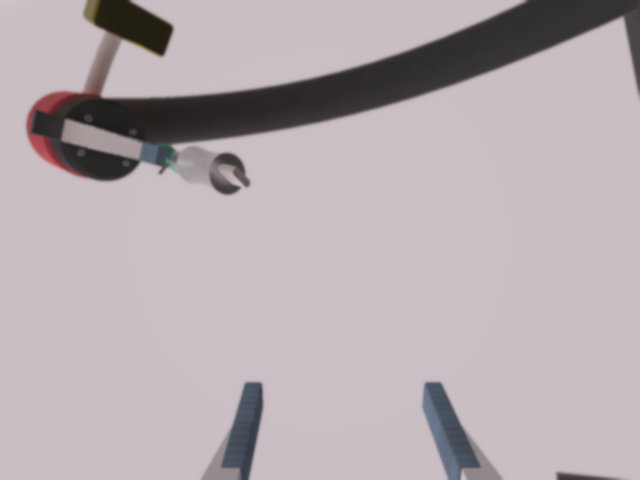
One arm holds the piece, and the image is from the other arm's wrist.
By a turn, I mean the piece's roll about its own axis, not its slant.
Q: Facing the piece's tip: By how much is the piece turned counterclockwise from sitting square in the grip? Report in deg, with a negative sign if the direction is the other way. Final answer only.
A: -27

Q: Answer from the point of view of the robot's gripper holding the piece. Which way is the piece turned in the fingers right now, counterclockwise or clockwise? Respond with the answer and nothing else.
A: counterclockwise

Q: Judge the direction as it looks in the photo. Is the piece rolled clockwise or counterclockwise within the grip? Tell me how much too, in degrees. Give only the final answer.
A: clockwise, 27°
